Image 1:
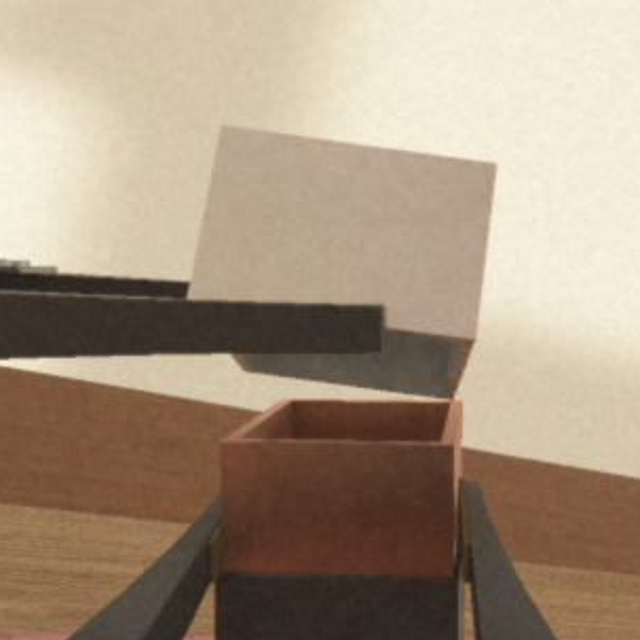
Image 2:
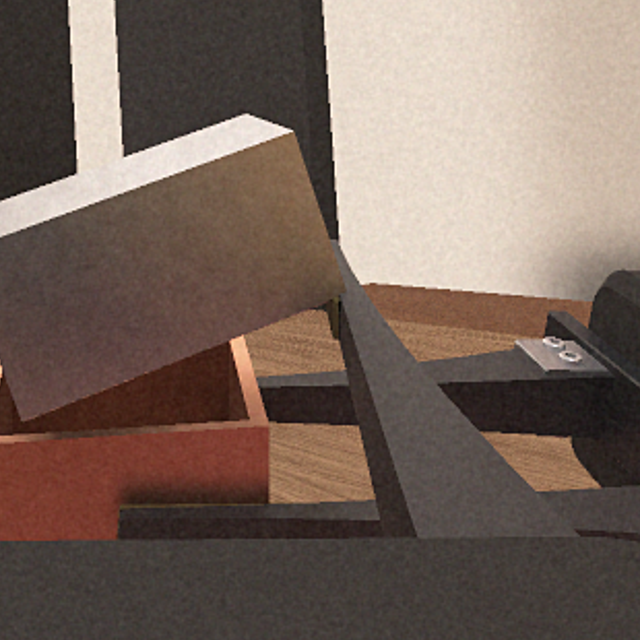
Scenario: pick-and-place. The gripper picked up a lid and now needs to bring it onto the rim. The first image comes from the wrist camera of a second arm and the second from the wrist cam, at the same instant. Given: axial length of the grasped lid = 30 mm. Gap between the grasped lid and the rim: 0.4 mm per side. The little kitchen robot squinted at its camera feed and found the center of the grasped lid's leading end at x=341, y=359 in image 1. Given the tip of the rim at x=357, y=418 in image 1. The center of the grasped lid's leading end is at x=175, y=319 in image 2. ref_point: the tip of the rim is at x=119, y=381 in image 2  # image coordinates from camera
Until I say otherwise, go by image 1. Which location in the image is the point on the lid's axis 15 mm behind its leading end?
x=353, y=280
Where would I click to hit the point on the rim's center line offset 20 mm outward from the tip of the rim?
x=357, y=315
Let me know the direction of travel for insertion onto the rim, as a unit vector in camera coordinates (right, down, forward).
[-0.01, 1.00, 0.07]
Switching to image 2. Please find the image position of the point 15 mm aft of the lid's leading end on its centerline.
x=149, y=246
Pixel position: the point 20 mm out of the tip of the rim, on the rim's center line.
x=117, y=282
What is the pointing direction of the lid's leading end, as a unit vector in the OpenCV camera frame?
[0.32, 0.94, 0.11]
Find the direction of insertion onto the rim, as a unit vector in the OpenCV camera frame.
[0.00, 0.98, 0.18]
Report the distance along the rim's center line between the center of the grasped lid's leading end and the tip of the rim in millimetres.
13 mm
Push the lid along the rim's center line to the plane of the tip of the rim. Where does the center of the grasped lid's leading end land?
x=176, y=381
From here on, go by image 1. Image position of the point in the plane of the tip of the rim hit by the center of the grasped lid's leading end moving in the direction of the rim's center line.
x=341, y=427
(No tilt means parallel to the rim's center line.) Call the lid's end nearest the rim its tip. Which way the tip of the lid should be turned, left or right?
It should be turned to the right.
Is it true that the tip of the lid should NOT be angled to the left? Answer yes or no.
yes
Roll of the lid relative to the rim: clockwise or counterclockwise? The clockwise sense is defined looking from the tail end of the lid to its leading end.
Counterclockwise
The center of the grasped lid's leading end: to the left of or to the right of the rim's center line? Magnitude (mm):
3 mm left
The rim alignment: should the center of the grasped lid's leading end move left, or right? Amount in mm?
3 mm right
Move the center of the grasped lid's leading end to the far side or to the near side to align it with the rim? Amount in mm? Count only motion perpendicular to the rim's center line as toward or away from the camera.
10 mm to the far side
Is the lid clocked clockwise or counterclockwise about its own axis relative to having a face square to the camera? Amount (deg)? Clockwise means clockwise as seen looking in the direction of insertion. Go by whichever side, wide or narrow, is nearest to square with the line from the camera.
5° clockwise
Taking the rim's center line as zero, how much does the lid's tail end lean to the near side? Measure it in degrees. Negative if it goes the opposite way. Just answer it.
-17
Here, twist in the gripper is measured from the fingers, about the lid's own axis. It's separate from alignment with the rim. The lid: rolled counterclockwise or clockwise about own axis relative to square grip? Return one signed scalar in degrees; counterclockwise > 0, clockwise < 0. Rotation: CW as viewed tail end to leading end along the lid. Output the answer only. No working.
10
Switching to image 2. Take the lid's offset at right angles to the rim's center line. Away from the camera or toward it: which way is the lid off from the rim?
toward
